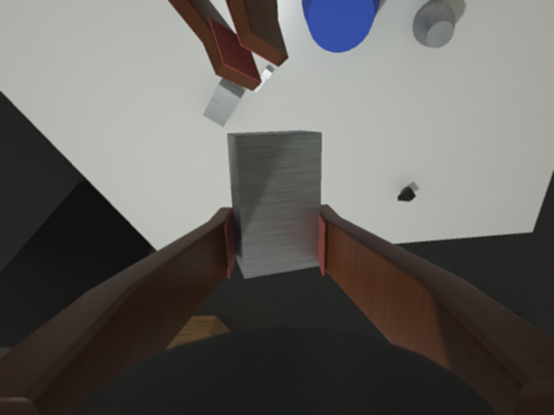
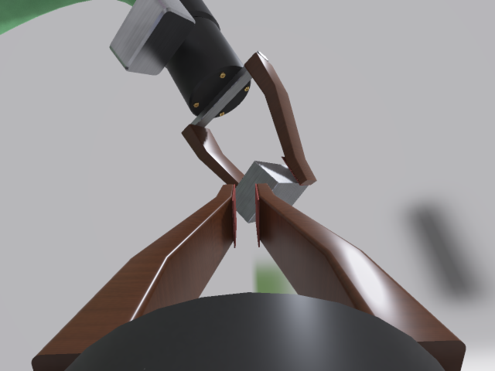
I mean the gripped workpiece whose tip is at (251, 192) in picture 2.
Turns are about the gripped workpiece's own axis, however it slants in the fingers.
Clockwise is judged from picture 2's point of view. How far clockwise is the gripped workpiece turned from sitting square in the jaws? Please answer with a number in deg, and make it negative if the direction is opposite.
-16
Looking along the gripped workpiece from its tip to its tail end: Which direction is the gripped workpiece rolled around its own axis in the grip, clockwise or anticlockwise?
anticlockwise
